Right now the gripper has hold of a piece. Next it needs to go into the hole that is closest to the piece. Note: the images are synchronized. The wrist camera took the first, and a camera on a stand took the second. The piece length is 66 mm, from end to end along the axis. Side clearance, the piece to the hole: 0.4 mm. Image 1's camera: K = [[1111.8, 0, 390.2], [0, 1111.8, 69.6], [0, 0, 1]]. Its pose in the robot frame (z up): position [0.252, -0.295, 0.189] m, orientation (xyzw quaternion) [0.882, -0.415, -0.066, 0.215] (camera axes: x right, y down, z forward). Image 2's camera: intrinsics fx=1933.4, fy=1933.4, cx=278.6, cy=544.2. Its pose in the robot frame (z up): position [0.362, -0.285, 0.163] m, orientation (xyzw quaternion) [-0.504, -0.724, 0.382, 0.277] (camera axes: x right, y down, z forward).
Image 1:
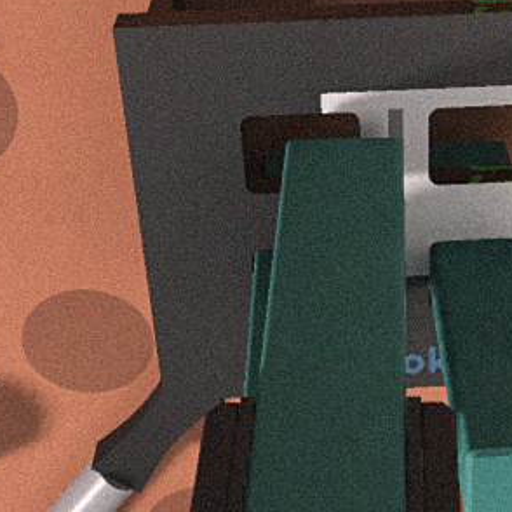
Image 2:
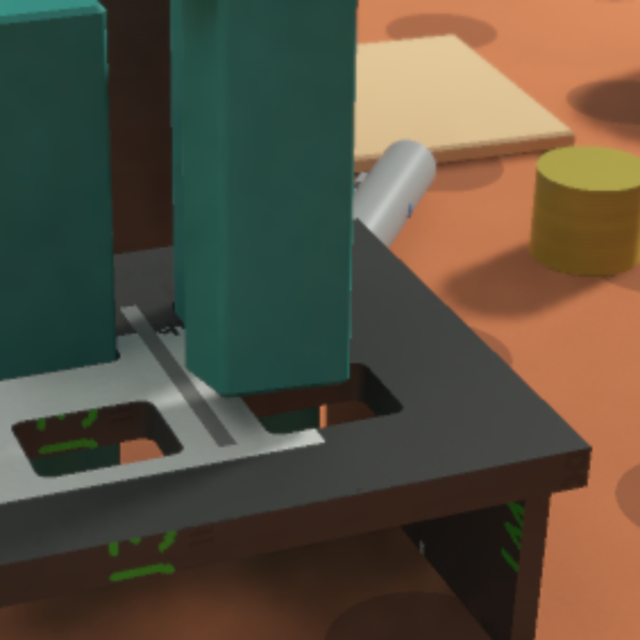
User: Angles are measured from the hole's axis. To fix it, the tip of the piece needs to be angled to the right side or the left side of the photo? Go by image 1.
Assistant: It needs to be angled to the left side.
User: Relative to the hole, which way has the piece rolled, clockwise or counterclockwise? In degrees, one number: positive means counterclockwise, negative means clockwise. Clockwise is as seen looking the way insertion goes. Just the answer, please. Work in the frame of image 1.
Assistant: 1.4
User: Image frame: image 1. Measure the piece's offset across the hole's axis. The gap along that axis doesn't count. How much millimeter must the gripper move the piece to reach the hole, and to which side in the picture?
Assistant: 6 mm to the left
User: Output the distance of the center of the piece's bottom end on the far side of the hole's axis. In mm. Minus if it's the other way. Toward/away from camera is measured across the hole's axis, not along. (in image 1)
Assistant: 0
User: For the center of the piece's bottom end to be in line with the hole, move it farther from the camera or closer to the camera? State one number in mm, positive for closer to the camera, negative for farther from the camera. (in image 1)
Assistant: 0
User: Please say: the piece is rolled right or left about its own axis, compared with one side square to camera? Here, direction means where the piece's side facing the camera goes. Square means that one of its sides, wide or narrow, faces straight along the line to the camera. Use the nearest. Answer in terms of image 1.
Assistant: left
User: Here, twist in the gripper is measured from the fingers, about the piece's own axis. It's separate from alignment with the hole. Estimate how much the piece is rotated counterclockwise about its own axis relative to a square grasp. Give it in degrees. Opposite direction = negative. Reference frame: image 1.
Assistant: 1.4
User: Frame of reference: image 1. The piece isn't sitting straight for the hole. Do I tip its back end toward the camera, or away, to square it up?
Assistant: Toward
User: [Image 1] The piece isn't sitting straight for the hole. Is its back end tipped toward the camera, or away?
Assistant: Away
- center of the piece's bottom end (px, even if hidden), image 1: (346, 168)
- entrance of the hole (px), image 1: (302, 153)
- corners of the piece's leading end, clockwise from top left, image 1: (290, 140), (396, 137), (399, 194), (297, 197)
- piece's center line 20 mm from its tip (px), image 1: (340, 285)
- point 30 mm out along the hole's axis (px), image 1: (299, 296)
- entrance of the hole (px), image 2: (318, 397)
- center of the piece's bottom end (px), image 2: (266, 377)
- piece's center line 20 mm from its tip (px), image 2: (267, 183)
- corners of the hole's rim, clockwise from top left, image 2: (230, 384), (362, 360), (408, 411), (270, 437)
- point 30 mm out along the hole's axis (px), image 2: (327, 123)
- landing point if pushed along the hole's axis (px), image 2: (266, 404)
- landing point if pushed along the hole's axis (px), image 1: (345, 155)
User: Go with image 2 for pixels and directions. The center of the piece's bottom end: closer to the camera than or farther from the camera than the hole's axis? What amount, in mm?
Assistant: 2 mm closer
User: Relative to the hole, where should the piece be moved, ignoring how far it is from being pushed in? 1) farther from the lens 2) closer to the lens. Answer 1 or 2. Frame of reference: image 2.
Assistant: 1
